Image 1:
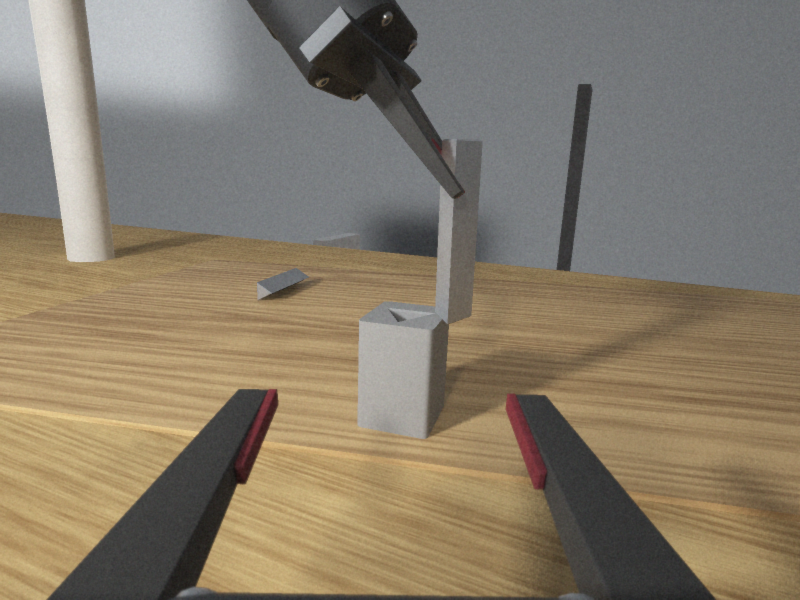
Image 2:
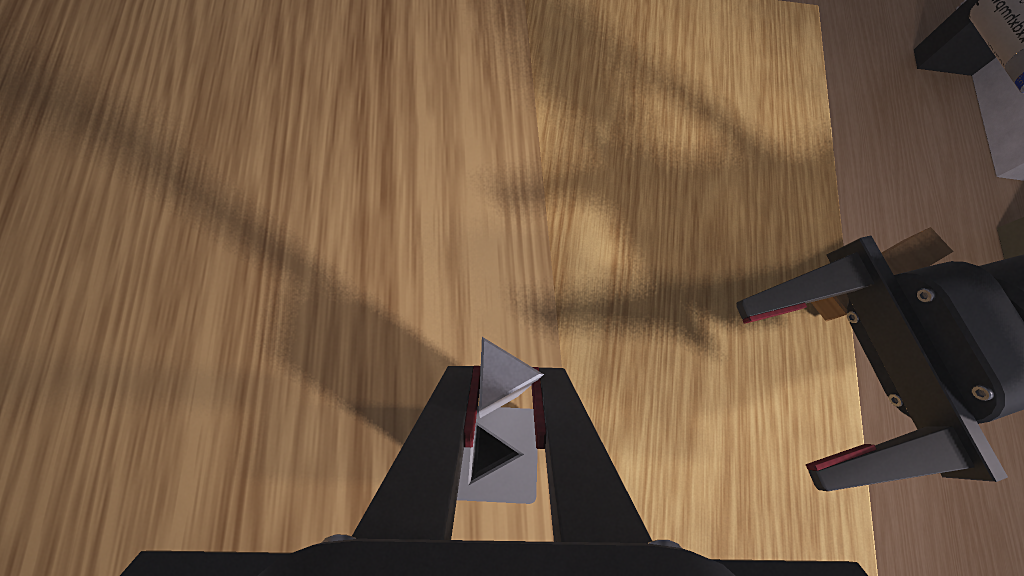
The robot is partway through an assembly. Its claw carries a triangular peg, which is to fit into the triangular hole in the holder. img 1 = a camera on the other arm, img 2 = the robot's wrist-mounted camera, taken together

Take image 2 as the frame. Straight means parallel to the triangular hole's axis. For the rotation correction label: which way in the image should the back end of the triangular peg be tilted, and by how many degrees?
Left, 3°
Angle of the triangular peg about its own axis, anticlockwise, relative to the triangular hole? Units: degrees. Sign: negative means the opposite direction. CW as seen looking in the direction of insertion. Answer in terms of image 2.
2
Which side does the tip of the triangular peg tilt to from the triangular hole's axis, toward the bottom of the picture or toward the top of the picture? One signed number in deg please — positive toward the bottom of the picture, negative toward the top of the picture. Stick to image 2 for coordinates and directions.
0
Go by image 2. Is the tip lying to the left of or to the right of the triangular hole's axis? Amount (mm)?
Right, 1.4 mm
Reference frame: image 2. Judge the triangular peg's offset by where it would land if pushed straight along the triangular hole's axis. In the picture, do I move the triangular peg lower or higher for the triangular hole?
Move it lower in the picture.
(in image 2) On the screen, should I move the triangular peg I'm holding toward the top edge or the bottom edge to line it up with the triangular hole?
bottom
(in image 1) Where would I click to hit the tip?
[451, 318]
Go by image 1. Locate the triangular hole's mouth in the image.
[406, 314]
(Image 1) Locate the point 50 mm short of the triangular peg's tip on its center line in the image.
[457, 191]
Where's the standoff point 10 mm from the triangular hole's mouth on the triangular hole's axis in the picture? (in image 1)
[407, 290]
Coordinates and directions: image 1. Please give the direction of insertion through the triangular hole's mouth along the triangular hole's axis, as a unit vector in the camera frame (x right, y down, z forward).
[-0.04, 0.97, 0.25]
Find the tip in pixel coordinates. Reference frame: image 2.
[493, 396]
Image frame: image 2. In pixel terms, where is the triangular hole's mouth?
[488, 452]
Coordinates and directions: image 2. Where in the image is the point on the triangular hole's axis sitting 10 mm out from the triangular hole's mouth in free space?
[487, 454]
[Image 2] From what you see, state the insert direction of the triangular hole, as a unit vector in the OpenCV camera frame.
[-0.02, 0.32, 0.95]
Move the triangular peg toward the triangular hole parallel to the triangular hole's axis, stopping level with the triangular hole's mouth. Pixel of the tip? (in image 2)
[493, 396]
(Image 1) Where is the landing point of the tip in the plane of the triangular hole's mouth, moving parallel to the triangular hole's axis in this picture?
[451, 319]
